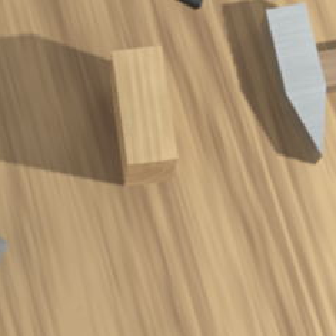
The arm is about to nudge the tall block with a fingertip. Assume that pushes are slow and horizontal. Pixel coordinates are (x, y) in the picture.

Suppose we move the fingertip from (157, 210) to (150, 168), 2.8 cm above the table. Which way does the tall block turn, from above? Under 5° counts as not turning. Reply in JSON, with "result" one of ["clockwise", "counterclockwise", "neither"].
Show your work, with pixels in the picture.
In the picture, it goes mostly up.
The center of mass is at (142, 118).
The push's line passes through the center of mass.
Pushing up, through the center of mass, slides it with almost no turn.
Answer: {"result": "neither"}
